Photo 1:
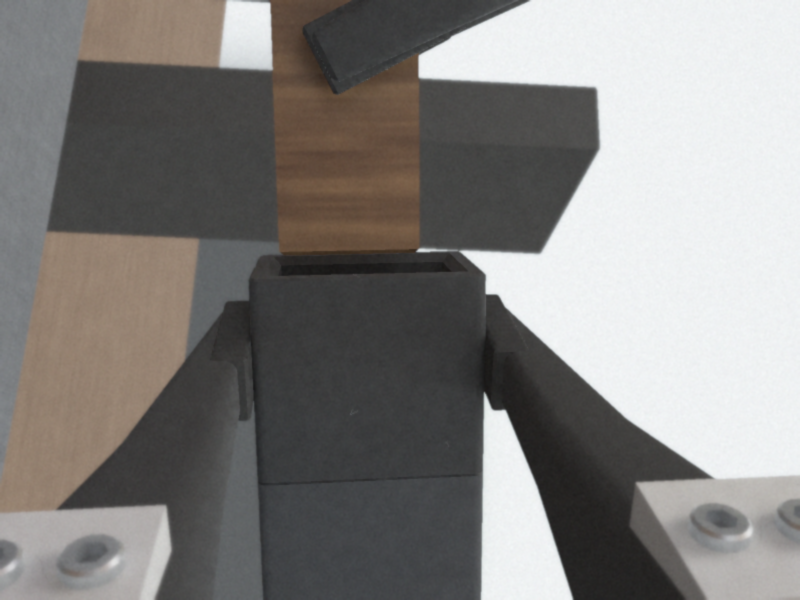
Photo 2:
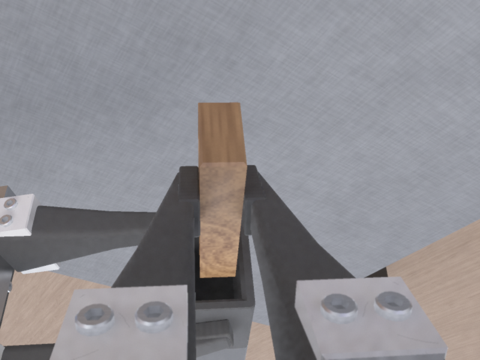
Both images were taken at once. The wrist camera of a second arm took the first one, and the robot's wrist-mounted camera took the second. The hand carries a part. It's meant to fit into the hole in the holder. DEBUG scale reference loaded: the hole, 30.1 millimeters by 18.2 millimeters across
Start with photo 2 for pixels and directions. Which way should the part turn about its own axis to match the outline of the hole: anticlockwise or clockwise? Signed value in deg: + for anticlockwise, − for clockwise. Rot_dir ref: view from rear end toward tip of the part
0

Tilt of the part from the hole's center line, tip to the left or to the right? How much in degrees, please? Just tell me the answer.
0 degrees

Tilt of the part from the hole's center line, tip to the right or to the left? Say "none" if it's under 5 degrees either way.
none

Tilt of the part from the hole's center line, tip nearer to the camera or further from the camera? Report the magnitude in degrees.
0 degrees

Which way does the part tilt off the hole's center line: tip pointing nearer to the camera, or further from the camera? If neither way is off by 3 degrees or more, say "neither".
neither

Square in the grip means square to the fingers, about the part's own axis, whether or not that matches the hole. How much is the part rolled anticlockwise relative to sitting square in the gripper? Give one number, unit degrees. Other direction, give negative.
0

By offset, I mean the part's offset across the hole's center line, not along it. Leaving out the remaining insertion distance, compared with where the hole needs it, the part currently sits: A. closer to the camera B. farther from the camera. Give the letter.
B

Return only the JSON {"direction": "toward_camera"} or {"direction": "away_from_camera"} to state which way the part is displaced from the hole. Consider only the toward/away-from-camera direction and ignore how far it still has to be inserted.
{"direction": "away_from_camera"}

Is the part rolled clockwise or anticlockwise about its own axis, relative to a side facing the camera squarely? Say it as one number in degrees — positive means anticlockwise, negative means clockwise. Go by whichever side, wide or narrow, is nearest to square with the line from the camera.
5

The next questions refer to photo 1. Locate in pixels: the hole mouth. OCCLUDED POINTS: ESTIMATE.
x=365, y=263

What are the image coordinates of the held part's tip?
x=348, y=249

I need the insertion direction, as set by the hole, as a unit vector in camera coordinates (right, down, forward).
[0.01, 0.98, 0.20]

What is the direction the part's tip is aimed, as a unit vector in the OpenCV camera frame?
[0.01, 0.98, 0.20]

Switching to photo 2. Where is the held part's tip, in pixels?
x=216, y=248

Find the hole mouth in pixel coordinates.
x=213, y=258

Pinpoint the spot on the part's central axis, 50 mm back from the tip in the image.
x=220, y=150

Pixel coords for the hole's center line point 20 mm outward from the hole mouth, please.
x=214, y=226

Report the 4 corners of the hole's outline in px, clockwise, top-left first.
x=186, y=223, x=236, y=222, x=242, y=296, x=187, y=299

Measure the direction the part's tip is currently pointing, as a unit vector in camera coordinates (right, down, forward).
[-0.06, 0.64, 0.77]

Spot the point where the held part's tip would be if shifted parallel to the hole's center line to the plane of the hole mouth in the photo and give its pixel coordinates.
x=216, y=251

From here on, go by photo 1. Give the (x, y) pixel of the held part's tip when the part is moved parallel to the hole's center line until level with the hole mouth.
x=349, y=262
